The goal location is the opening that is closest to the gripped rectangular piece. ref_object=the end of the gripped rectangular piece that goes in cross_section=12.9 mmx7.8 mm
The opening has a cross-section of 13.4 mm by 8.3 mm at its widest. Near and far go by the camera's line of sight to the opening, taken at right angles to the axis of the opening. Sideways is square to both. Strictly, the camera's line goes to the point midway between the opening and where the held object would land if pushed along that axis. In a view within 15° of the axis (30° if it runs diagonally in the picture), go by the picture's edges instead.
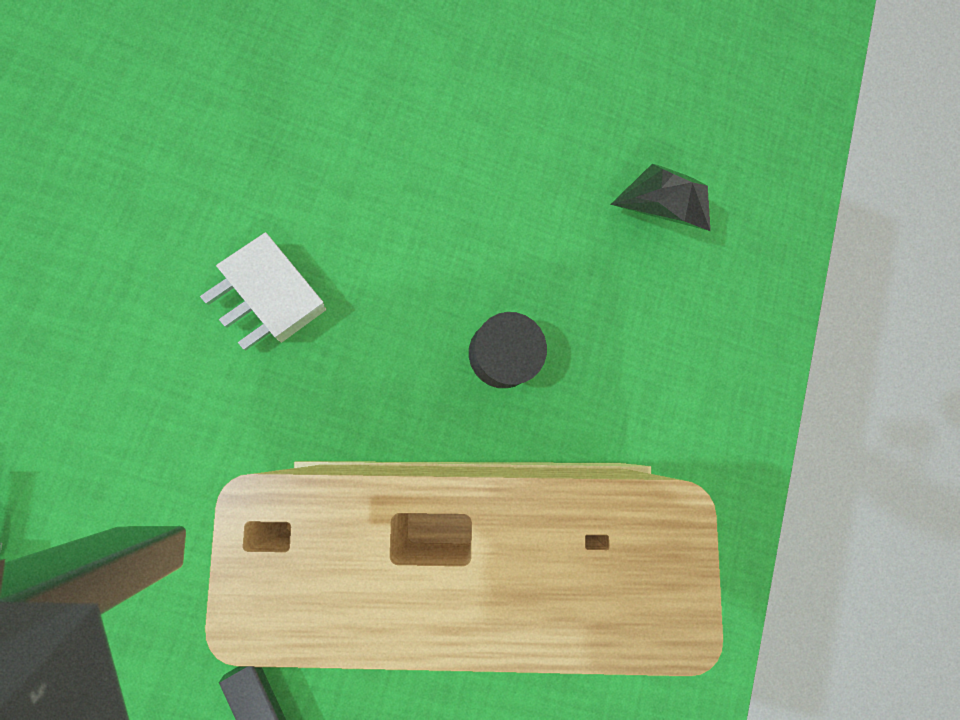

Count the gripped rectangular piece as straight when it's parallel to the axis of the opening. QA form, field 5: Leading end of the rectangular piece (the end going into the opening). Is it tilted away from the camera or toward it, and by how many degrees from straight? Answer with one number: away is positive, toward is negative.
9°
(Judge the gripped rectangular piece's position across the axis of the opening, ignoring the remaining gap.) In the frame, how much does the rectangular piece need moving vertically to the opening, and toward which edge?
6.8 mm, toward the bottom edge
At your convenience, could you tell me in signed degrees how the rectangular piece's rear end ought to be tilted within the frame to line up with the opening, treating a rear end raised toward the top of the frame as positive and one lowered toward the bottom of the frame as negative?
+4°
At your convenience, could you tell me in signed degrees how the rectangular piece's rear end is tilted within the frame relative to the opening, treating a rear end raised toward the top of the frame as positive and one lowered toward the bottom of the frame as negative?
-4°
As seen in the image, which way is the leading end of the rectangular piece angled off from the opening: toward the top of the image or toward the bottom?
top
